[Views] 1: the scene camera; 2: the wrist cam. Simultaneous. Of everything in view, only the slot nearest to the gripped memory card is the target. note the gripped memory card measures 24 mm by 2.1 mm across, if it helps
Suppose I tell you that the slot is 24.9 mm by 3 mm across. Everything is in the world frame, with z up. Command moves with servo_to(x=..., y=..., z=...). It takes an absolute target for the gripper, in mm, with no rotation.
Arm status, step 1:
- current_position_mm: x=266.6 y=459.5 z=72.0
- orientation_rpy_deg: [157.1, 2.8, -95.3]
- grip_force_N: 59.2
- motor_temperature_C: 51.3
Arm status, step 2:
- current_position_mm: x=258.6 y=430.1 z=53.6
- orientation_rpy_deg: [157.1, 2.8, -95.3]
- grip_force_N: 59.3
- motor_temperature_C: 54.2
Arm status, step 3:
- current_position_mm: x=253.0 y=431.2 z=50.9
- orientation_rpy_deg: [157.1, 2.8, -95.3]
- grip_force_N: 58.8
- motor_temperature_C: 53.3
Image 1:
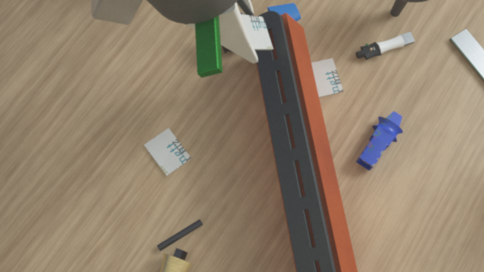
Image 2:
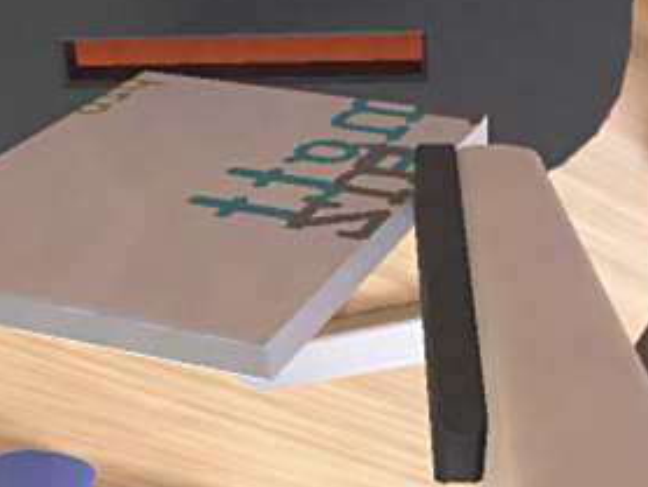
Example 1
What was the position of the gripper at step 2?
x=258.6 y=430.1 z=53.6
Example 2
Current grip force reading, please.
58.8 N
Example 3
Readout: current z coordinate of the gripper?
50.9
